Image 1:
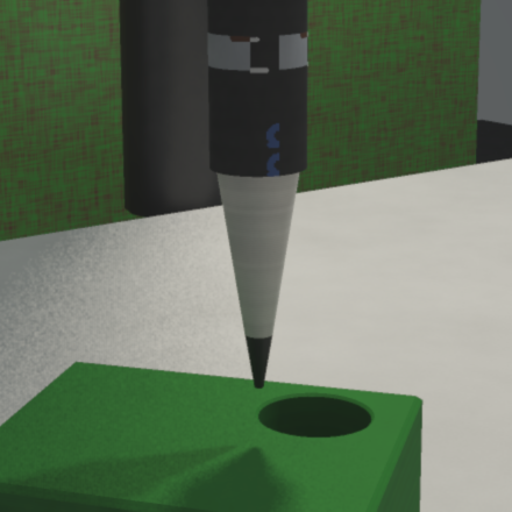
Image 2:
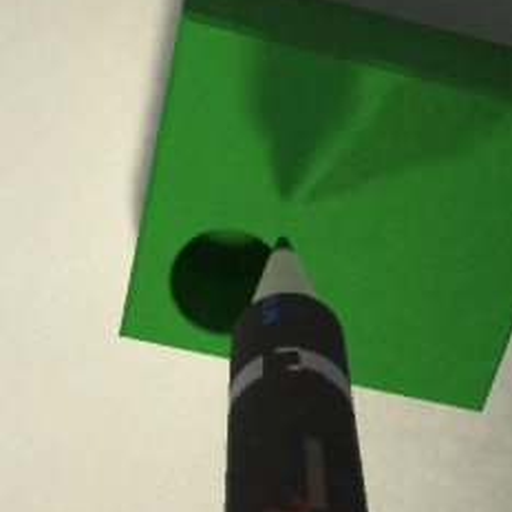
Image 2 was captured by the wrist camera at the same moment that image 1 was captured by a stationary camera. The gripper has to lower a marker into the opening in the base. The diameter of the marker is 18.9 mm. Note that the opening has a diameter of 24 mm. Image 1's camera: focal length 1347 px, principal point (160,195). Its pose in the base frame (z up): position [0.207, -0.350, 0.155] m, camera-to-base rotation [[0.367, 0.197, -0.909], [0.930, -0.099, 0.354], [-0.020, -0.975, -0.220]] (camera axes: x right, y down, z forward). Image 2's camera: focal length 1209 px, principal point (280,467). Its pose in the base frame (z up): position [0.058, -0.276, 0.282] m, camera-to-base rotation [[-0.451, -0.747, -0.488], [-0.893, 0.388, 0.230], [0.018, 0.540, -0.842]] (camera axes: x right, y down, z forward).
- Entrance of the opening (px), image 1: (314,414)
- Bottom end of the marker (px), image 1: (259,386)
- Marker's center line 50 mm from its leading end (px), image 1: (258,142)
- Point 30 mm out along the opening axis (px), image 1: (315,278)
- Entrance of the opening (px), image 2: (227,283)
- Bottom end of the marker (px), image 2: (282,240)
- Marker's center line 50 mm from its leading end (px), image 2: (288,358)
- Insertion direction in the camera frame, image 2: [-0.02, -0.54, 0.84]
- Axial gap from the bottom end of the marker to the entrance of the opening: 11.4 mm
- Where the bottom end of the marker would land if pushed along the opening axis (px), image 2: (281,218)
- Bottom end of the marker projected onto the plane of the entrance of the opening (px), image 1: (259,439)
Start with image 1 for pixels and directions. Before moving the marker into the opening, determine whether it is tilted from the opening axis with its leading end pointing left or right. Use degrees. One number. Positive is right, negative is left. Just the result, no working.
0
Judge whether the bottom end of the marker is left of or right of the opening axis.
Left
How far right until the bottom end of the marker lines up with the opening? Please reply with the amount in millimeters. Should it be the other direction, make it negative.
11.4
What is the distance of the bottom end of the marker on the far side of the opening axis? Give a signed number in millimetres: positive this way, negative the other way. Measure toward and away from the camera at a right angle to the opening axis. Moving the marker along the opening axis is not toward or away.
-14.2
